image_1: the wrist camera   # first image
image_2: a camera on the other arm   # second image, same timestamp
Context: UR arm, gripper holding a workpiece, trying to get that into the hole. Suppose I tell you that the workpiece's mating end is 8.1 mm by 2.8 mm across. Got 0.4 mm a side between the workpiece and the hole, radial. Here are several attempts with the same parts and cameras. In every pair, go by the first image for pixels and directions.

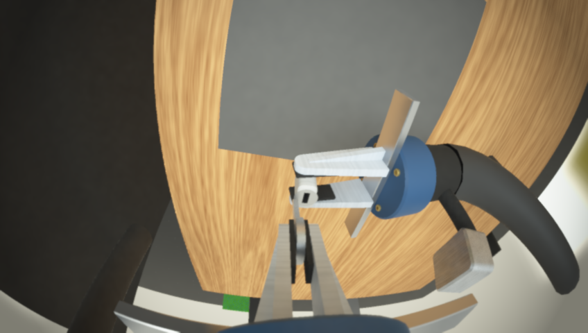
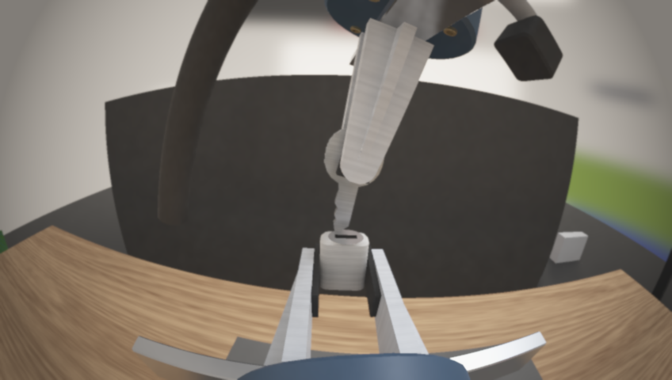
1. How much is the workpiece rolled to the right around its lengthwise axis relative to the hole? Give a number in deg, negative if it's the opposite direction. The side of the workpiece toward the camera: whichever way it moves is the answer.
-3.8
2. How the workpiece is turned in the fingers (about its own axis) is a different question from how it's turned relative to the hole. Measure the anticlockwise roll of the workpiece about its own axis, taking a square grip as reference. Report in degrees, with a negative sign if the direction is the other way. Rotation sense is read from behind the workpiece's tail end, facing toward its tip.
-2.1
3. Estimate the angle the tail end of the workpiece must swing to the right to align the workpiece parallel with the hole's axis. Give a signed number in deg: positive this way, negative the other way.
-3.5
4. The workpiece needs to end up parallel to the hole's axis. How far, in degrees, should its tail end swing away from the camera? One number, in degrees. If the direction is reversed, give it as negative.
+9.2

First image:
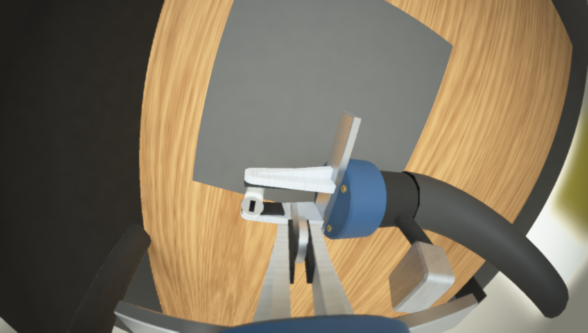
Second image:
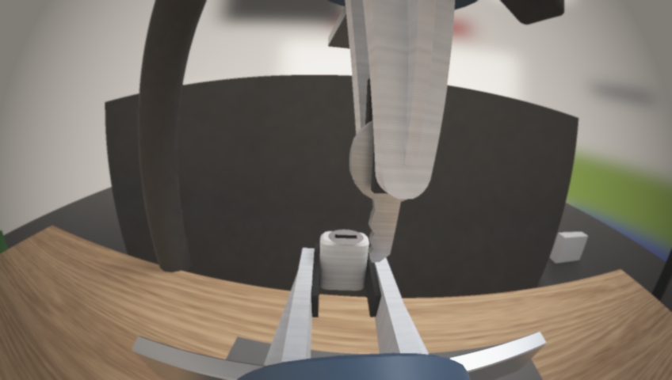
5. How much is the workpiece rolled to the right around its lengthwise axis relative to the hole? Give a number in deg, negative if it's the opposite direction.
-4.6
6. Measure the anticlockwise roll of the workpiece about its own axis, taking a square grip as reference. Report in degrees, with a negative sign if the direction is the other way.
-6.8
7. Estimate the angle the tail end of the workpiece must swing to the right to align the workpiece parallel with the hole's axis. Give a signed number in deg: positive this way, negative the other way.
-3.1
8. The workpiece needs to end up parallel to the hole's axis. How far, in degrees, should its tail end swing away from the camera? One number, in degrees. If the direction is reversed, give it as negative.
+2.9

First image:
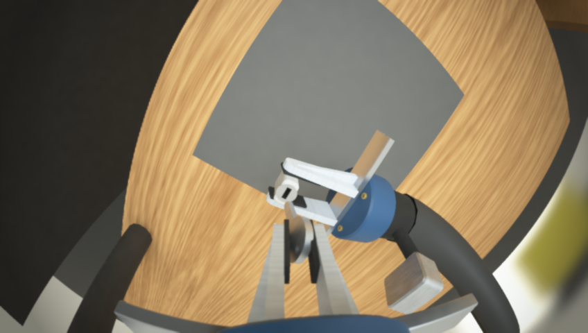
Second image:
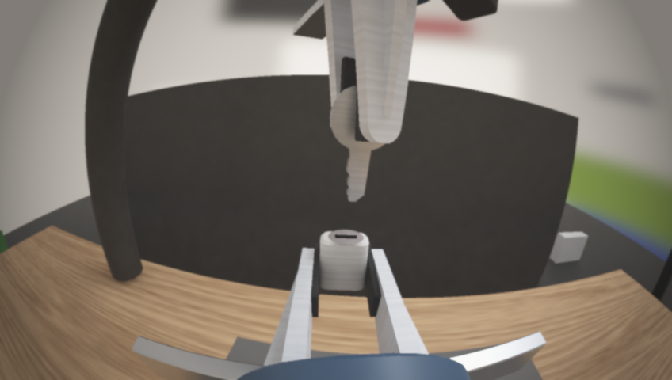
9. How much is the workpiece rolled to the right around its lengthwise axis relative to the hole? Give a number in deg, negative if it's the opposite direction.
-6.1
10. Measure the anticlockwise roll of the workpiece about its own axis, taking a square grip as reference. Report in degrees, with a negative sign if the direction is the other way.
-20.7
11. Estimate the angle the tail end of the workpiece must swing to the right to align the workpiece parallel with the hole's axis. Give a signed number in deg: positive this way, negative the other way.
-9.4
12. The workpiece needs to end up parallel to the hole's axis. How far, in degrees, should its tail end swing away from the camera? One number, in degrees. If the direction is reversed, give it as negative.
-0.8

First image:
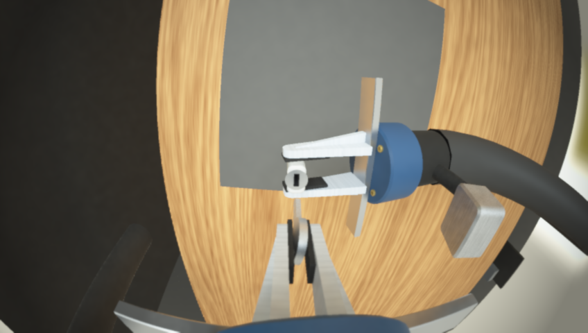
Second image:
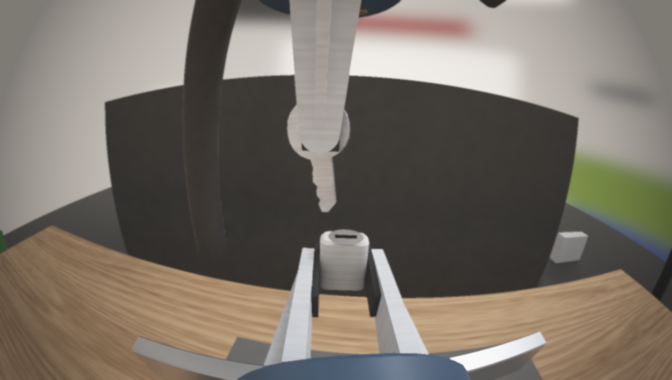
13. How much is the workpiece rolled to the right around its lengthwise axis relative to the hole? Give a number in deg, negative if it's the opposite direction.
+10.1
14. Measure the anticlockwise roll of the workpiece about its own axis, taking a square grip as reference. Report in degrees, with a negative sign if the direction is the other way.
-10.1
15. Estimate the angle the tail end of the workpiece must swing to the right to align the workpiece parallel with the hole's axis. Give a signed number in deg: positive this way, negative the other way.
+1.8
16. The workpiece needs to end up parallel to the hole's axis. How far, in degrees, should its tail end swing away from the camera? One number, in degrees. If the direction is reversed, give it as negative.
-7.1

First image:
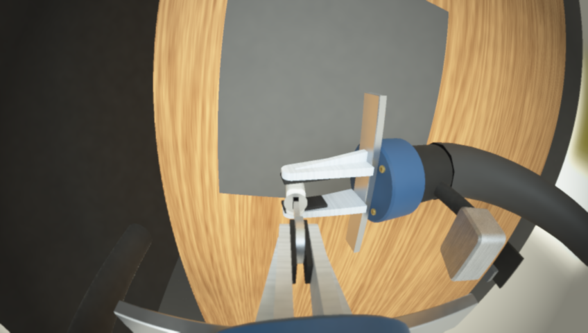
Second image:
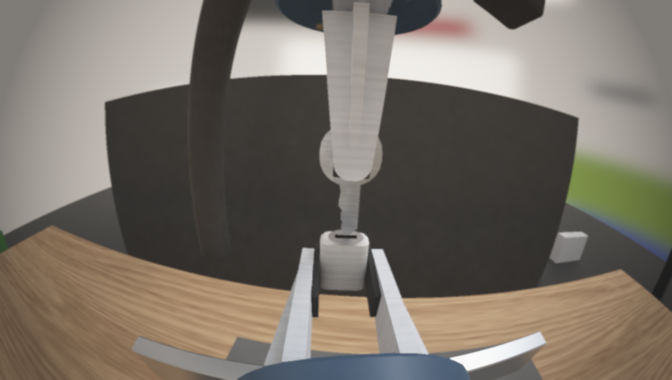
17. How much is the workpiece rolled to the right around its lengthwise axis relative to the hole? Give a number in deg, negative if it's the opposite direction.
0.0
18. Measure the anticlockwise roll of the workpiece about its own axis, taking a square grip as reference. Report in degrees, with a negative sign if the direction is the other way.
0.0
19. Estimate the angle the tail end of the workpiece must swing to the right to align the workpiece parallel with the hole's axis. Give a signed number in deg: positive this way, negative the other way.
0.0
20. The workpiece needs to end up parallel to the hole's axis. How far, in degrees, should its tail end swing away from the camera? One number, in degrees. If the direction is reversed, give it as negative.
0.0

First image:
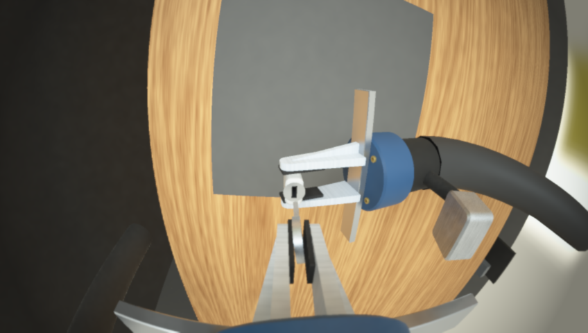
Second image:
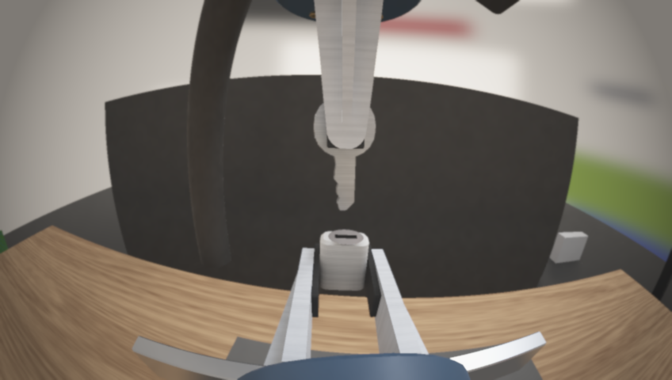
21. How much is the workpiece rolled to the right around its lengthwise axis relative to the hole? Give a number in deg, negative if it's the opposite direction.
-8.8
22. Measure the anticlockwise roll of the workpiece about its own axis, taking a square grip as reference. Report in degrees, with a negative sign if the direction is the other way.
+8.8
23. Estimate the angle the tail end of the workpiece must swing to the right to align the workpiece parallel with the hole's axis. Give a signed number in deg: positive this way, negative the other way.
+3.5
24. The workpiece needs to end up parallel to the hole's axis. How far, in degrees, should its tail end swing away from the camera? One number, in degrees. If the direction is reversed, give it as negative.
-0.7
